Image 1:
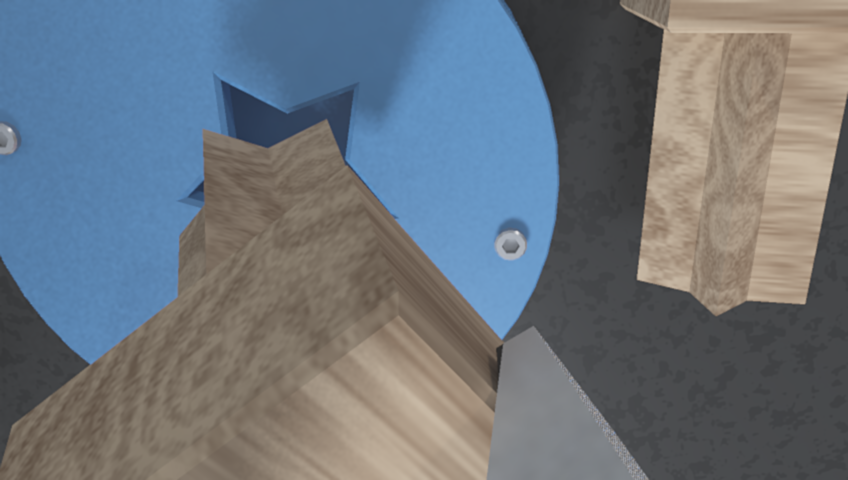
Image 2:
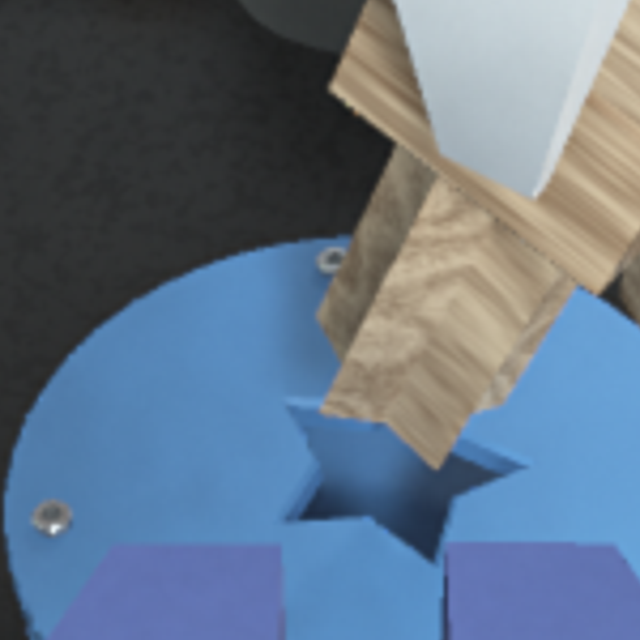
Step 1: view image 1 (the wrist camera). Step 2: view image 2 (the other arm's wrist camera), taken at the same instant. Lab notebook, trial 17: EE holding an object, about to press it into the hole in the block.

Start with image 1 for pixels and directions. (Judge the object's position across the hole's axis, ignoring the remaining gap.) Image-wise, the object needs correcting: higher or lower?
Lower

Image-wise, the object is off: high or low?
High

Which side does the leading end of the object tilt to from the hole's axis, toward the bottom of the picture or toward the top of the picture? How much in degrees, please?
8° up

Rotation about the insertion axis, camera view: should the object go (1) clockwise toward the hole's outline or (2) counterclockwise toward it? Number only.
1

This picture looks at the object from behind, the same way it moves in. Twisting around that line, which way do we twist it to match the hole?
Clockwise.

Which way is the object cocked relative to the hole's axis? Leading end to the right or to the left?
left

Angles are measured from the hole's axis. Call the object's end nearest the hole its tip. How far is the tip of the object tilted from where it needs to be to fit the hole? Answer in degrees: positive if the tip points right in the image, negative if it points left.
-18°

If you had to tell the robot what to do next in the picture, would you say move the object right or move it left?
I'd say move it left.

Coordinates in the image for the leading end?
(272, 198)

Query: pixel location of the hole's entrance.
(286, 174)

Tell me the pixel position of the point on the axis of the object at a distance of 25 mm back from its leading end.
(287, 275)

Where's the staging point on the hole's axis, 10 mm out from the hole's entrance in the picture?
(274, 190)

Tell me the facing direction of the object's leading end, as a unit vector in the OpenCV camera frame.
[-0.25, -0.49, 0.83]

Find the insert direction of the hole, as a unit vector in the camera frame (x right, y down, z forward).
[0.06, -0.37, 0.93]

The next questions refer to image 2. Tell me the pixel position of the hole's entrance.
(393, 460)

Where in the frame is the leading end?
(401, 382)

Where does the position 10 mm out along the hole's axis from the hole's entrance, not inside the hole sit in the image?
(394, 417)

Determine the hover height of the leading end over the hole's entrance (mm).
17

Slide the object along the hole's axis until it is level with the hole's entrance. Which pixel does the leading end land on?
(399, 454)

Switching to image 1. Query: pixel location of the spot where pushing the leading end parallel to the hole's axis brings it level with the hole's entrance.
(293, 171)

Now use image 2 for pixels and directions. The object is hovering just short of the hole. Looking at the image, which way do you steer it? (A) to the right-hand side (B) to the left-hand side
B

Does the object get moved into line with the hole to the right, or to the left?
left
